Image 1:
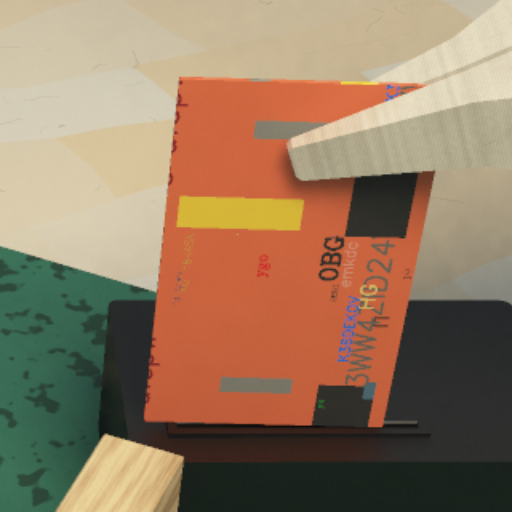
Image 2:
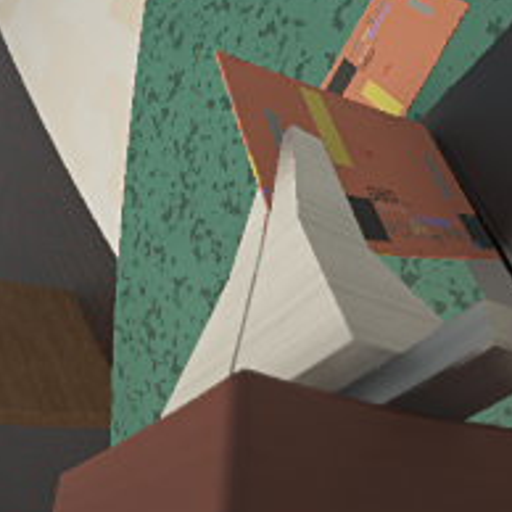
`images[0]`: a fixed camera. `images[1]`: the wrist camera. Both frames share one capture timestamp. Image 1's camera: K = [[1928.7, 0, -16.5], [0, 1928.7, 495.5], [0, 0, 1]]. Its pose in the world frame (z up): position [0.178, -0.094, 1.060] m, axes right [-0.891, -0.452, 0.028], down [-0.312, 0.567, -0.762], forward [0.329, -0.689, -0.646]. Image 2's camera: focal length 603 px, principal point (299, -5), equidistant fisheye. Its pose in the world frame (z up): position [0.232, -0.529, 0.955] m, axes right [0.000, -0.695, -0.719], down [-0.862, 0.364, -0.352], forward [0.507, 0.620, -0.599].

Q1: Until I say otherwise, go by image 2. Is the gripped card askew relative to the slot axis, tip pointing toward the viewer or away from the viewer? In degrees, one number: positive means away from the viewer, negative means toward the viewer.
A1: 0.0

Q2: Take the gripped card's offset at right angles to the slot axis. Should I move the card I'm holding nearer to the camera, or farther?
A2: I should move it nearer.

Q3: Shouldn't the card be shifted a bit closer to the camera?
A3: Yes

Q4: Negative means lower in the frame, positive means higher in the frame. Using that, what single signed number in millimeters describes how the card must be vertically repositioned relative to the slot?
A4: -5 mm

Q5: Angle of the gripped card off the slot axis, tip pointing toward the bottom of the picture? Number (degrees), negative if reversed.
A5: 0.0

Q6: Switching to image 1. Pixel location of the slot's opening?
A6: (298, 424)

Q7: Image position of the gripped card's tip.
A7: (262, 423)

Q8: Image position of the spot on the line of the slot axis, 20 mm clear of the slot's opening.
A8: (310, 353)

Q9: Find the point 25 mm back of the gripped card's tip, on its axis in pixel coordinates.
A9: (276, 333)

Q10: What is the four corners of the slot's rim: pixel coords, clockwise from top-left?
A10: (180, 422), (414, 422), (415, 426), (181, 427)

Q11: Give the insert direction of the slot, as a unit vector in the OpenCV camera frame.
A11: [-0.03, 0.76, 0.65]

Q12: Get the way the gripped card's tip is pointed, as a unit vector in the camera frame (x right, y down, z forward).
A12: [-0.03, 0.76, 0.65]

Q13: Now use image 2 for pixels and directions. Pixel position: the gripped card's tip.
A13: (459, 188)

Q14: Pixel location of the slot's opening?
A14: (472, 208)

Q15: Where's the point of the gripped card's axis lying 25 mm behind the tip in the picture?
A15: (413, 178)

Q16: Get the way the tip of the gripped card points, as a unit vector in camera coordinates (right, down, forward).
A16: [0.72, 0.35, 0.60]

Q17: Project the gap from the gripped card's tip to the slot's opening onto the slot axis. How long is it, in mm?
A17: 0 mm

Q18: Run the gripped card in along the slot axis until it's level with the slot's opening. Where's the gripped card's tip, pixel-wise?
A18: (459, 189)

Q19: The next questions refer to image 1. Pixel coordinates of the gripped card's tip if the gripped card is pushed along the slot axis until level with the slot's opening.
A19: (262, 424)

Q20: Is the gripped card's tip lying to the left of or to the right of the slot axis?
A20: left

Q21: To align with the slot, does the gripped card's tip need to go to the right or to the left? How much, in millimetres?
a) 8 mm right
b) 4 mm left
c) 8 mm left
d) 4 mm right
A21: a
